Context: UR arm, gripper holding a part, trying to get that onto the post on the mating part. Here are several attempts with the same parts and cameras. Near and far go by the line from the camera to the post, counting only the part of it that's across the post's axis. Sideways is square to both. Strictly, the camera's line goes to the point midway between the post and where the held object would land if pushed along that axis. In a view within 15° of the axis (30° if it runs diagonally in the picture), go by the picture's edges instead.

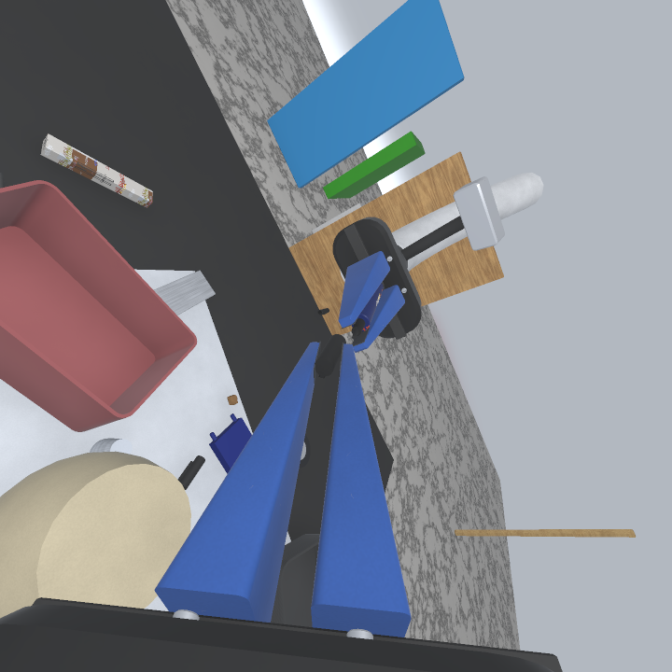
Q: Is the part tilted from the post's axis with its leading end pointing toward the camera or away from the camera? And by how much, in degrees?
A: 0.0°

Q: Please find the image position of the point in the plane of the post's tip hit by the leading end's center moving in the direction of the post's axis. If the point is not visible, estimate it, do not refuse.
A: (342, 334)

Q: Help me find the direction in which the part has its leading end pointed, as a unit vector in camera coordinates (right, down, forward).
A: [0.23, -0.40, 0.88]

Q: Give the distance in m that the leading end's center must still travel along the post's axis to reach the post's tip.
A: 0.011 m

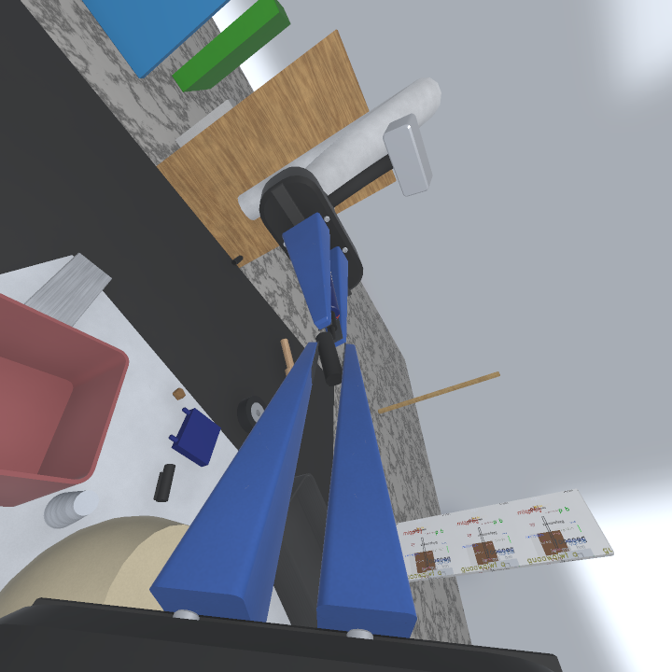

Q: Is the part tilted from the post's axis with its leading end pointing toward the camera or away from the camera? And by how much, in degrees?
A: 5.4° toward

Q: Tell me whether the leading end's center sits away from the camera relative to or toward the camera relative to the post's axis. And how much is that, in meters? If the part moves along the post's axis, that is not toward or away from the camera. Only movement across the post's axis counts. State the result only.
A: 0.004 m toward

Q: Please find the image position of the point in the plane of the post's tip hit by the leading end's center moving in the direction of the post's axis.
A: (323, 334)

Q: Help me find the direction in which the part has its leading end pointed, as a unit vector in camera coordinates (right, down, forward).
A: [-0.21, -0.69, 0.69]

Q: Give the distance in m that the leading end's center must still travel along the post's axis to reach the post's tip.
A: 0.003 m

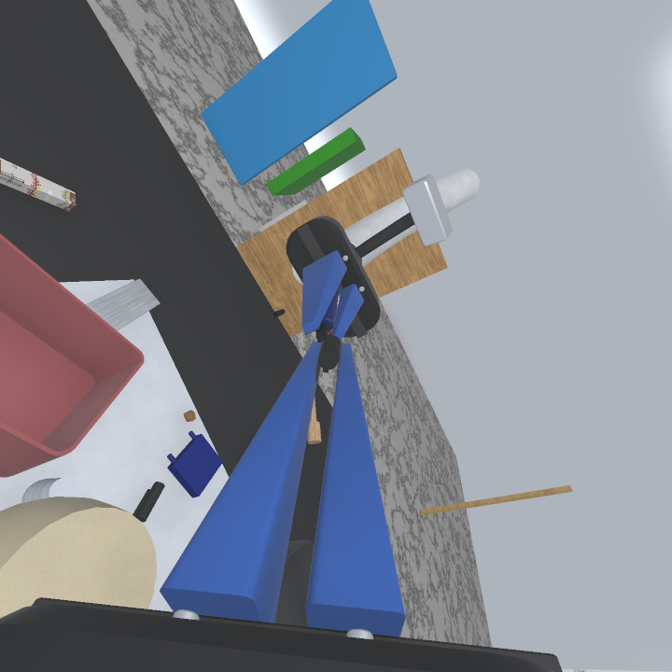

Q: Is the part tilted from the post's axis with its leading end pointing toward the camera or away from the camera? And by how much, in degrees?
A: 10.9° away

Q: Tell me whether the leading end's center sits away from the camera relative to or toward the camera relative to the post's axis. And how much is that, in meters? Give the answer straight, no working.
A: 0.002 m toward

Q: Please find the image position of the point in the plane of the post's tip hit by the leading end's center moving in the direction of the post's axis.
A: (332, 342)

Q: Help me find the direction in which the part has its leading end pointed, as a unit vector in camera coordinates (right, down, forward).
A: [0.06, -0.24, 0.97]

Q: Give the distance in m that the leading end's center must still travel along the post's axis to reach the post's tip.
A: 0.001 m

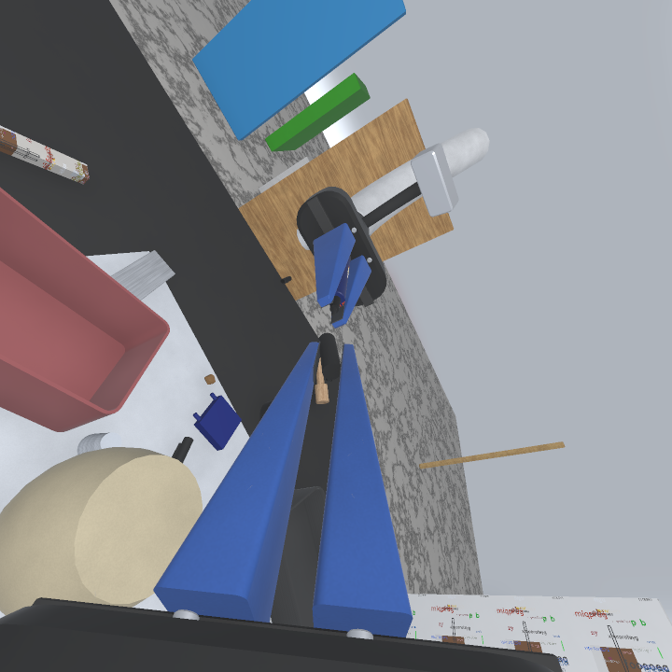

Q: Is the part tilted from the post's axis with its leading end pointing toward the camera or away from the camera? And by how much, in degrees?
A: 3.5° away

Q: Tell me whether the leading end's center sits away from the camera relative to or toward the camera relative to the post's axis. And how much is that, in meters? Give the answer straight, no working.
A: 0.001 m away

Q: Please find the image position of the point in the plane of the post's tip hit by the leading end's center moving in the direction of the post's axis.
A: (331, 316)

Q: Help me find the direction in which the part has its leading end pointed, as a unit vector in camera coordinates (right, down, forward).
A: [-0.11, -0.50, 0.86]

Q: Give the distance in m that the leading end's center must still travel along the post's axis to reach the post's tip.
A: 0.029 m
